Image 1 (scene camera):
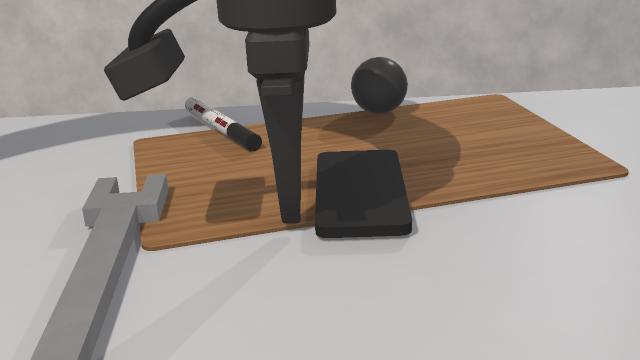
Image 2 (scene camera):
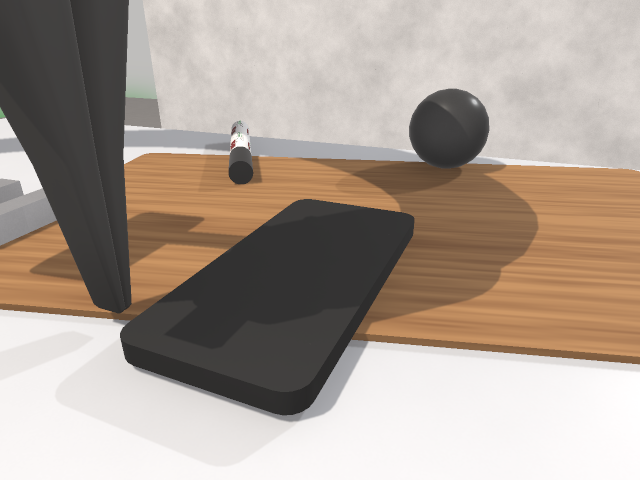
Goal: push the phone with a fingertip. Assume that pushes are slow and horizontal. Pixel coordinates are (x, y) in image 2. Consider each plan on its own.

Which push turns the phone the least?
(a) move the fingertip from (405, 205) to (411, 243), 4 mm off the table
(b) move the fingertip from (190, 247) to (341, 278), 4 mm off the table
(b)
